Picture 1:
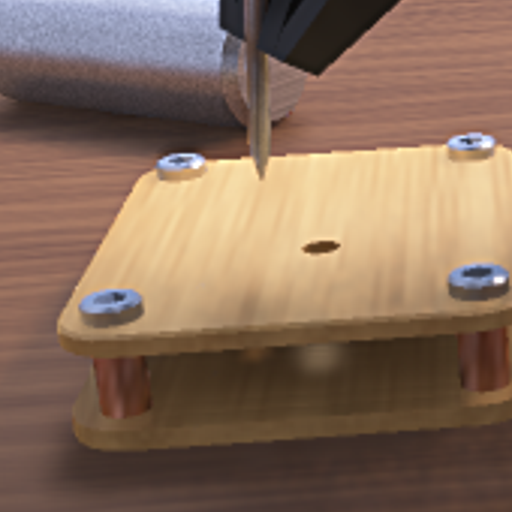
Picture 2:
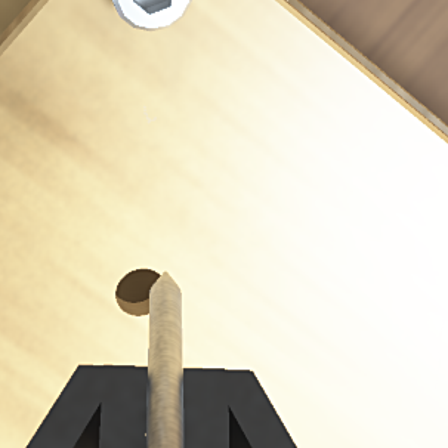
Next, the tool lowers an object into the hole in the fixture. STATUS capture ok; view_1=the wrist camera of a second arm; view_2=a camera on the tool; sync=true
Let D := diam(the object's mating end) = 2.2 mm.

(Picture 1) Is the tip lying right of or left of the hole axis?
Left

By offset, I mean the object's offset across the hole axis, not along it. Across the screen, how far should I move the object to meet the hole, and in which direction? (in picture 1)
5 mm to the right
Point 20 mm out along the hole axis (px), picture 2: (195, 441)
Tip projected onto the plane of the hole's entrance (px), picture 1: (271, 263)
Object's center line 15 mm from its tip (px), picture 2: (165, 381)
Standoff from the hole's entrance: 9 mm
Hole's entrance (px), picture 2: (141, 292)
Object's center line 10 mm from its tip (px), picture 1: (258, 88)
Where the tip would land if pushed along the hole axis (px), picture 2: (142, 217)
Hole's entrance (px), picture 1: (321, 247)
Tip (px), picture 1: (261, 179)

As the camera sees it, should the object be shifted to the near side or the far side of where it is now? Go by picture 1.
the far side
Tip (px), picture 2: (165, 273)

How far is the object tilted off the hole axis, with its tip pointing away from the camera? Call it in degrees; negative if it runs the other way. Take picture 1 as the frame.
11

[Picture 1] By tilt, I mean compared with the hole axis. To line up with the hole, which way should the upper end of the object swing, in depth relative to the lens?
Away from the lens
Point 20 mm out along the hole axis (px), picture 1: (301, 60)
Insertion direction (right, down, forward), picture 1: [0.05, 0.93, 0.36]
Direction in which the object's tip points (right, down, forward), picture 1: [-0.05, 0.86, 0.51]

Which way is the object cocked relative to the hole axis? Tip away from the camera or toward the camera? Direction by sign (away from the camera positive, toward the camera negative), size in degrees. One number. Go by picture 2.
6

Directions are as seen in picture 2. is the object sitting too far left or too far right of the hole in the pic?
too far right
